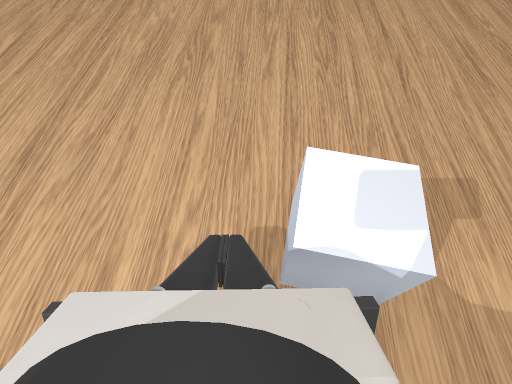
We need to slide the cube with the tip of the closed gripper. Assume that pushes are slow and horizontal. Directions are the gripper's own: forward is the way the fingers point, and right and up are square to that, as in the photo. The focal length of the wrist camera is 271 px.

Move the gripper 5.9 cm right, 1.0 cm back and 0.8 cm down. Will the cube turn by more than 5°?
Yes

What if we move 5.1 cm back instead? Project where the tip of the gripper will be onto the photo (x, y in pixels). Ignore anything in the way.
(214, 330)

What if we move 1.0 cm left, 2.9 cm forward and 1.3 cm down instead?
(213, 240)

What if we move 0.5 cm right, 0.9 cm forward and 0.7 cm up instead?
(237, 225)

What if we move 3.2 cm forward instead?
(229, 218)

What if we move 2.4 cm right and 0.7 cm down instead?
(274, 257)

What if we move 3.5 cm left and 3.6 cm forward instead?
(172, 216)

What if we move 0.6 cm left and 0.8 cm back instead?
(212, 255)
